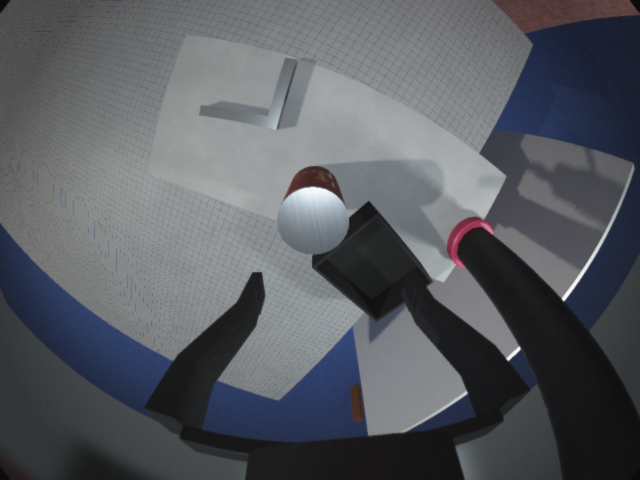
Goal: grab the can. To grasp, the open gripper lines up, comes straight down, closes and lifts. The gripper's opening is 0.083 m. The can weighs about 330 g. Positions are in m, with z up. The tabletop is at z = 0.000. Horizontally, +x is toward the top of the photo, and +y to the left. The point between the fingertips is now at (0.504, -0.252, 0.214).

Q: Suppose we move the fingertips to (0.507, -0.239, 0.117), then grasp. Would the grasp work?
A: Yes

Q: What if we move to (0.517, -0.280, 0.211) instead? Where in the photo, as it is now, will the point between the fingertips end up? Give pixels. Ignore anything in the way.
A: (384, 260)

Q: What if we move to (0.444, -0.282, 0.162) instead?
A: (362, 302)

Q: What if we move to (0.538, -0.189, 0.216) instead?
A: (216, 232)

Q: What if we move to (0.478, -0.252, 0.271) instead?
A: (339, 396)

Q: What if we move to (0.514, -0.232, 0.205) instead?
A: (300, 261)

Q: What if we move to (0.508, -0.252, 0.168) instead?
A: (331, 242)

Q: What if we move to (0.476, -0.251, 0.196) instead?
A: (331, 300)

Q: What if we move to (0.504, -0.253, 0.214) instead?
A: (337, 284)
